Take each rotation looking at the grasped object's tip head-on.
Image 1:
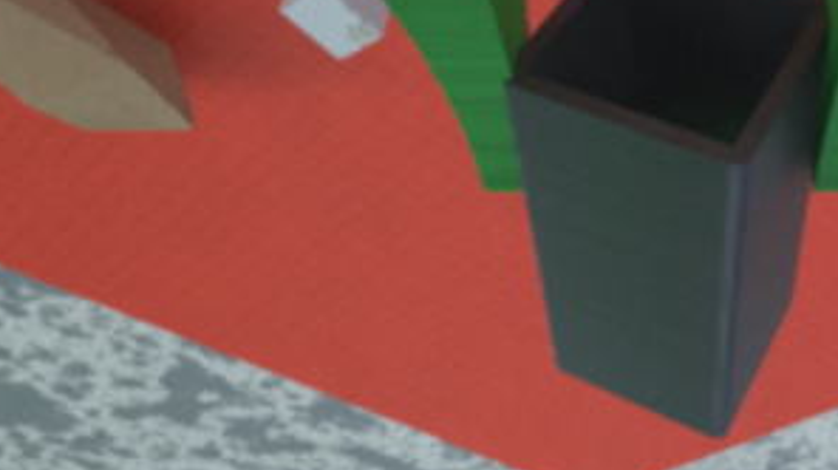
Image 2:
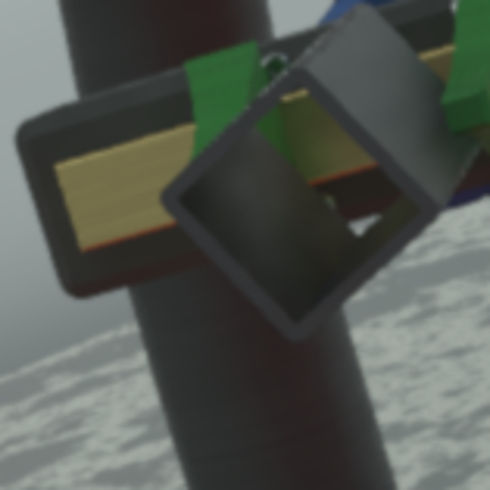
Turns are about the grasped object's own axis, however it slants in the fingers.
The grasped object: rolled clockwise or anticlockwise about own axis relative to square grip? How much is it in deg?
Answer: Anticlockwise, 26°
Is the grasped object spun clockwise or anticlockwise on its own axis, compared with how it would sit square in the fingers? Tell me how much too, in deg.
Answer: Anticlockwise, 26°
